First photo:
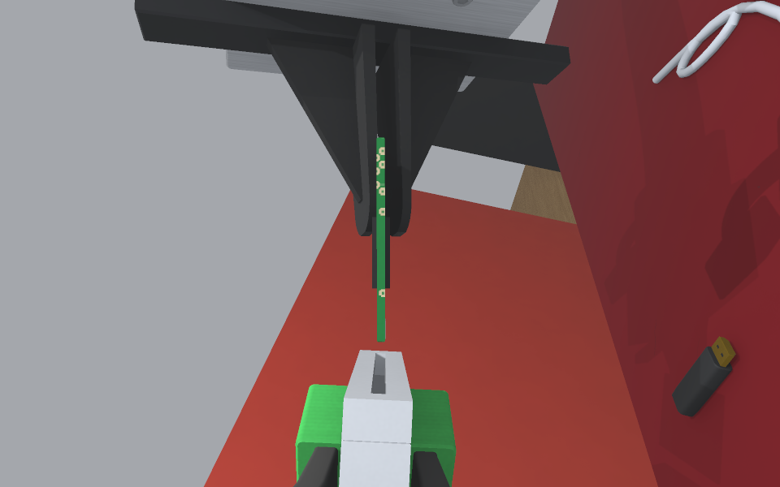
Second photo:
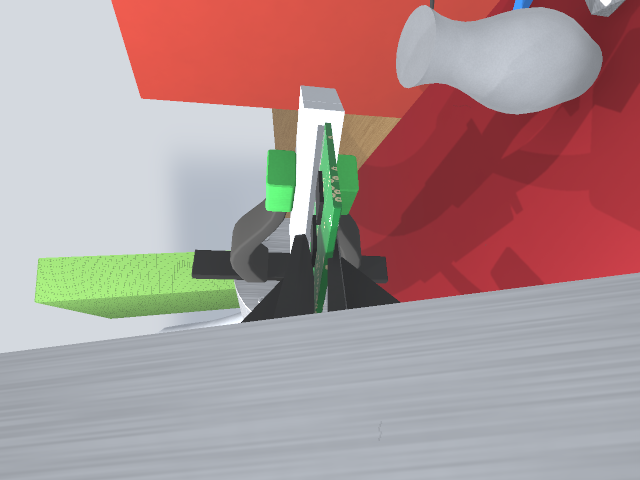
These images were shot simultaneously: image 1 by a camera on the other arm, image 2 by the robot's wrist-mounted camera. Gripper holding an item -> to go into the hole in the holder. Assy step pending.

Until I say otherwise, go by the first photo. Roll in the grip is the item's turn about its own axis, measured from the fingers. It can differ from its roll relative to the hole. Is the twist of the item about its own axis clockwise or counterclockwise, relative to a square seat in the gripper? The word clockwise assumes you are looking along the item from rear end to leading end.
Clockwise

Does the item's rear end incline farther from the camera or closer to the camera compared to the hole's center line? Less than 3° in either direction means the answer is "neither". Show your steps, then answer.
Leading end at (381, 325)
30 mm back along its center line: (381, 201)
If it were straight, that would be at (387, 202)
The difference has a component of 0.7 px closer to the camera
At about 0.62 px/mm, that's 0.7 / 0.62 = 1.1 mm
Its rear end leans asin(1.1 / 30) = 2° that way, so its leading end points farther from the camera
So: neither

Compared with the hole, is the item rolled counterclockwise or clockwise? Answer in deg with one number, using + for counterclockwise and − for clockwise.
0

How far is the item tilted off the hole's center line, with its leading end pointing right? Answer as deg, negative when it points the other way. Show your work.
Leading end at (381, 325)
30 mm back along its center line: (381, 201)
If it were straight, that would be at (387, 202)
The difference has a component of 6.4 px left
At about 4.12 px/mm, that's 6.4 / 4.12 = 1.6 mm
Its rear end leans asin(1.6 / 30) = 3° that way, so its leading end points right
So: 3

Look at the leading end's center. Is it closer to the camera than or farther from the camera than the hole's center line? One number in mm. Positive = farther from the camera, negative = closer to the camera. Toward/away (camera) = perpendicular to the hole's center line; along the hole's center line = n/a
5.1

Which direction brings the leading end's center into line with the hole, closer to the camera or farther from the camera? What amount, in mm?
Closer, 5.1 mm
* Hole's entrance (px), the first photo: (379, 369)
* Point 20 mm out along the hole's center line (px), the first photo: (384, 281)
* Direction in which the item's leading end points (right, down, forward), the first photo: [0.00, 1.00, -0.03]
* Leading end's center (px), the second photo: (317, 199)
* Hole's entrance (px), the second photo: (313, 197)
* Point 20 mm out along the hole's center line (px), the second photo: (318, 233)
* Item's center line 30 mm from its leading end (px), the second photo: (320, 267)
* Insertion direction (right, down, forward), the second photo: [-0.08, -0.61, 0.79]
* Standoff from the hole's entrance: 9.4 mm
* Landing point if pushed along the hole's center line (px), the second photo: (315, 184)
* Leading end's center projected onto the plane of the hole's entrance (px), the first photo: (379, 365)

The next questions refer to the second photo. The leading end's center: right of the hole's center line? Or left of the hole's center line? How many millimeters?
Right, 1.1 mm

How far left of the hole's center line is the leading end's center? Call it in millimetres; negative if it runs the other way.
-1.1
